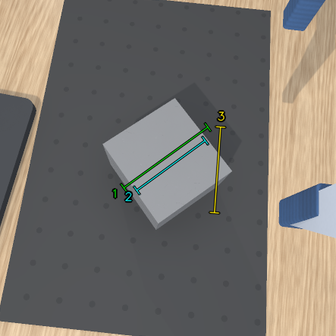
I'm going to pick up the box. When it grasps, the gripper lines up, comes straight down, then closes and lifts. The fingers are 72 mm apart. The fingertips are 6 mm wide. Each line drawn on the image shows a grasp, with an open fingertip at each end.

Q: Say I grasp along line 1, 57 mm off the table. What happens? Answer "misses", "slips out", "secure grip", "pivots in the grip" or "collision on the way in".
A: misses
